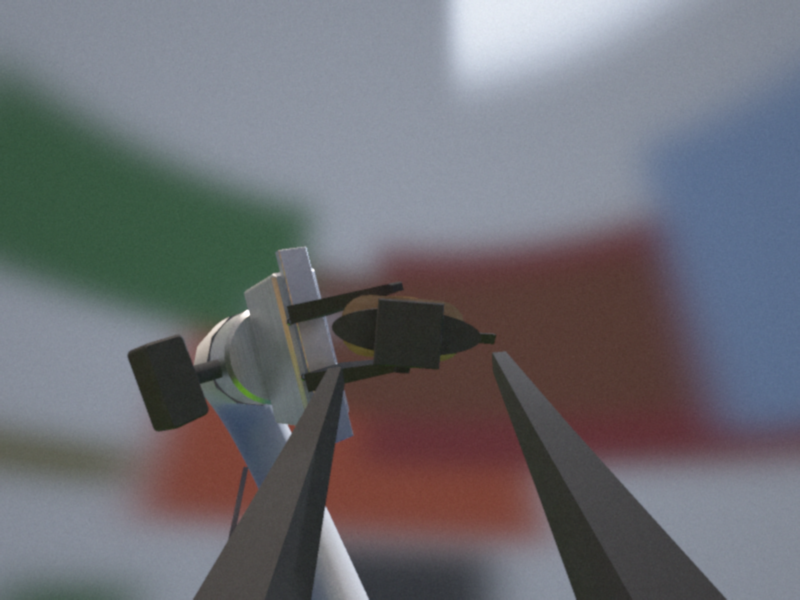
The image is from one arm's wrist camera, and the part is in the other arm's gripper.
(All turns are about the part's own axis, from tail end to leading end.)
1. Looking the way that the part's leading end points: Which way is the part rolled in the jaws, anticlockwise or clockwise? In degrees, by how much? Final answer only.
anticlockwise, 19°
